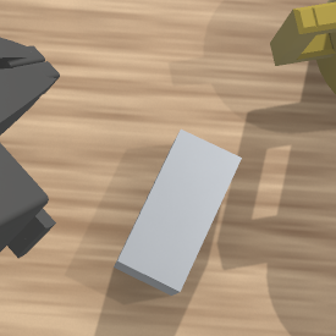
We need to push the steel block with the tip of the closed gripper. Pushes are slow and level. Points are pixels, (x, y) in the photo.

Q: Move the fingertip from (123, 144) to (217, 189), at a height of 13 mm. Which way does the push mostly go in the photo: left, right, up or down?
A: right

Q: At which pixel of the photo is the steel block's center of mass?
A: (176, 213)

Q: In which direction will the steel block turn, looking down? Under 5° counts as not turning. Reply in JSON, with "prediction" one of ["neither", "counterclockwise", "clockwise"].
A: {"prediction": "clockwise"}
